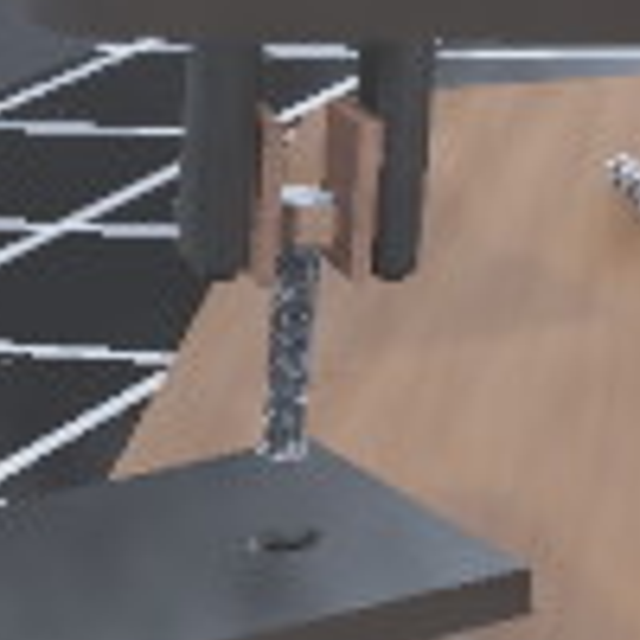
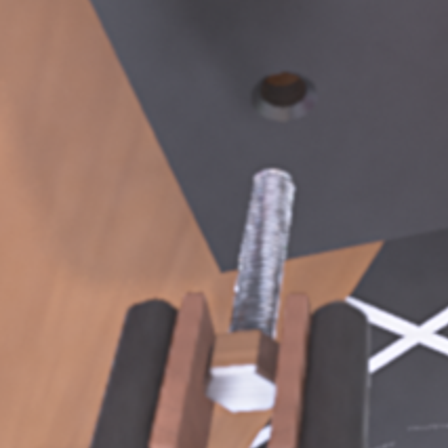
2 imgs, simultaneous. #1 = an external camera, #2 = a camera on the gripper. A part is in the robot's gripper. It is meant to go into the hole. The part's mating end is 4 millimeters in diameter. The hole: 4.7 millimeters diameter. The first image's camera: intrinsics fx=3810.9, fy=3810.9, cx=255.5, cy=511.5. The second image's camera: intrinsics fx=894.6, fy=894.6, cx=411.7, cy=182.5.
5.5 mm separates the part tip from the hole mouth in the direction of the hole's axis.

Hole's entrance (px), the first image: (286, 539)
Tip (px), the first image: (281, 456)
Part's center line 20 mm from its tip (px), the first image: (299, 236)
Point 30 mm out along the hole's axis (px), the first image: (250, 204)
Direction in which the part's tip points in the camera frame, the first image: [-0.07, 0.94, 0.32]
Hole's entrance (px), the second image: (284, 96)
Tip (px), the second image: (274, 182)
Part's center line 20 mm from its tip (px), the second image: (248, 354)
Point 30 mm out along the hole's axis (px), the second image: (313, 364)
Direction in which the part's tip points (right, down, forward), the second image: [0.00, -0.72, 0.70]
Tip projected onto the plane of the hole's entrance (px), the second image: (270, 143)
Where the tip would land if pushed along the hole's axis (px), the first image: (287, 514)
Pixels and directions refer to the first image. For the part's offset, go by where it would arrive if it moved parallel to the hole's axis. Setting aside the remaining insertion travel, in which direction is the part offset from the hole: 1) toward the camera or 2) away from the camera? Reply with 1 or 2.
2
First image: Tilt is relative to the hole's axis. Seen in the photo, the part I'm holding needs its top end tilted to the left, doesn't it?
Yes
